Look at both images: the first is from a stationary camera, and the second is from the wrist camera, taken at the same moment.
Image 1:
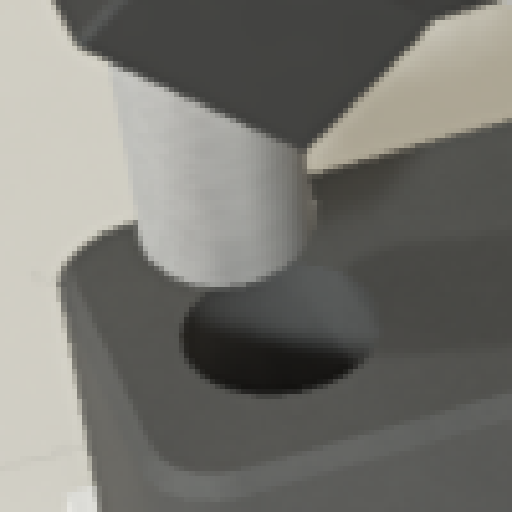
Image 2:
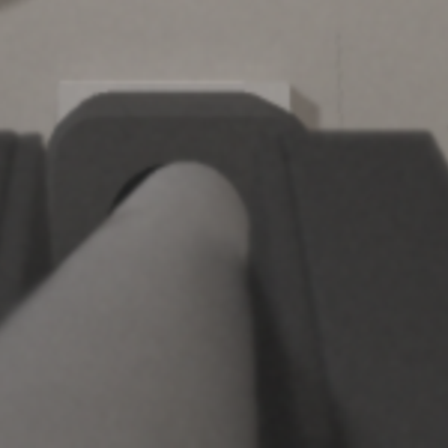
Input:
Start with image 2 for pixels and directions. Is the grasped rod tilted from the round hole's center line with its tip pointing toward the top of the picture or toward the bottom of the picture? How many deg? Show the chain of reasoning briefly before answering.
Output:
Tip at (187, 231)
30 mm back along its center line: (157, 311)
If it were straight, that would be at (208, 333)
The difference has a component of 20.7 px toward the top of the picture
At about 18.57 px/mm, that's 20.7 / 18.57 = 1.1 mm
Its rear end leans asin(1.1 / 30) = 2° that way, so its tip points toward the bottom of the picture
Final answer: down, 2 deg

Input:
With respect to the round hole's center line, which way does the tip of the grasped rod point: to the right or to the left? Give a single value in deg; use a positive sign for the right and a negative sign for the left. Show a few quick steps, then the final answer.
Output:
Tip at (187, 231)
30 mm back along its center line: (157, 311)
If it were straight, that would be at (208, 333)
The difference has a component of 50.4 px to the left
At about 15.53 px/mm, that's 50.4 / 15.53 = 3.2 mm
Its rear end leans asin(3.2 / 30) = 6° that way, so its tip points to the right
Final answer: +6

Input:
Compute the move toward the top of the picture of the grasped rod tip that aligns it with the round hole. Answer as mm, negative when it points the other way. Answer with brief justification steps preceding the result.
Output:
Tip at (187, 231), round hole at (169, 236)
Gap along the axis ≈ 9.5 mm
Pushed straight in, it lands at (183, 212)
Its miss has a component of 24.2 px toward the top of the picture
Scale that way ≈ 10.57 px/mm
Offset = 24.2 / 10.57 = 2.3 mm
Final answer: -2.3
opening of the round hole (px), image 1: (281, 329)
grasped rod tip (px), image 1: (227, 221)
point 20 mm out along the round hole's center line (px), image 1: (249, 108)
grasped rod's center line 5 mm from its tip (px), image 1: (219, 171)
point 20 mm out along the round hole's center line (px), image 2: (175, 289)
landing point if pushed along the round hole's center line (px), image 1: (243, 324)

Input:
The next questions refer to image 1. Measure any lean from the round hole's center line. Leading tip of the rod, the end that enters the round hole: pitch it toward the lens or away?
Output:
Toward the lens

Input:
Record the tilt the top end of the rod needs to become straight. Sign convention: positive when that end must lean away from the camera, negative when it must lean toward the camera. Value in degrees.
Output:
7°
